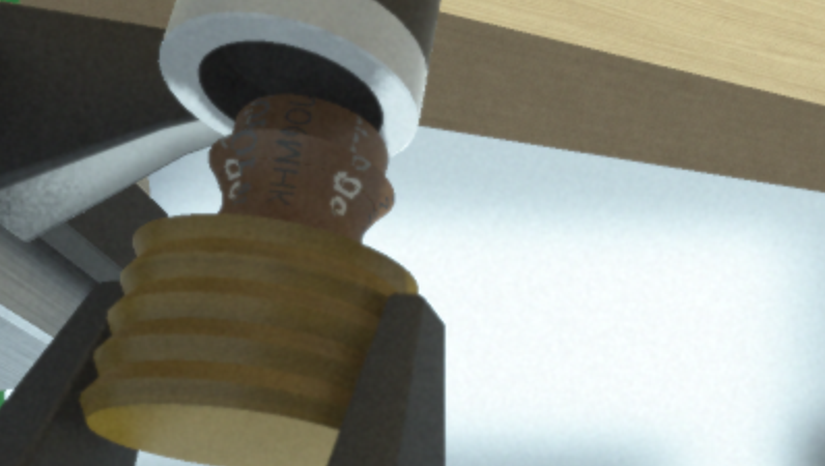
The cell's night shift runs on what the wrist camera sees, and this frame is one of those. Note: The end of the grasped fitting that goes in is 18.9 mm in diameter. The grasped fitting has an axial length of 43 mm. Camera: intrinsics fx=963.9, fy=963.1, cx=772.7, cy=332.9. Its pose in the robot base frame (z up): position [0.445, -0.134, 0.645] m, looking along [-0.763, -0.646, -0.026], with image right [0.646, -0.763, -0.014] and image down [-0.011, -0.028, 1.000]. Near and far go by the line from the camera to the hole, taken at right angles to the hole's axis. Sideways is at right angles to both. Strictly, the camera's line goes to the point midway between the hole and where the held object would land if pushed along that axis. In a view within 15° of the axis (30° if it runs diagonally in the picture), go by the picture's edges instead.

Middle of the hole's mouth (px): [293, 99]
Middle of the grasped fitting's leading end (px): [315, 137]
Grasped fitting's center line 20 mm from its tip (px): [282, 267]
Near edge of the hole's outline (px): [305, 49]
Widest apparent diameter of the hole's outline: 192 px
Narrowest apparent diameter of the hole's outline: 96 px
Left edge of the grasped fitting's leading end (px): [241, 115]
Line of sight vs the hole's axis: 55°
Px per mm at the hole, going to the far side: 4.5
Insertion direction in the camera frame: [-0.01, -0.90, 0.43]
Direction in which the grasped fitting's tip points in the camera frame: [0.01, -0.91, 0.42]
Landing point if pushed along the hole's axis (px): [316, 136]
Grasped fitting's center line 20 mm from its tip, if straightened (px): [284, 267]
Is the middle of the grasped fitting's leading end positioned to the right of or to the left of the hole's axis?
Right
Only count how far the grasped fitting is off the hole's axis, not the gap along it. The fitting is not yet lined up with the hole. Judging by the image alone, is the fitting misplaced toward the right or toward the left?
Toward the right
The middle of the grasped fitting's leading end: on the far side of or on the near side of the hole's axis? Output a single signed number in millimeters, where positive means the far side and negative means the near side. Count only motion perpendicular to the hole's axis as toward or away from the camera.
6.7
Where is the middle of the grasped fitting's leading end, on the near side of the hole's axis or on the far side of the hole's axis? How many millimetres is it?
6.7 mm to the far side
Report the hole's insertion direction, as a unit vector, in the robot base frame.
[-0.32, -0.25, -0.91]
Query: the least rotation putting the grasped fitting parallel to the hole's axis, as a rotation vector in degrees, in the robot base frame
[0, 1, 0]
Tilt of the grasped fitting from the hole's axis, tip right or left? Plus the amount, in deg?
0°
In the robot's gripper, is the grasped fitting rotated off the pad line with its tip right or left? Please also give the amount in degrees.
3° left
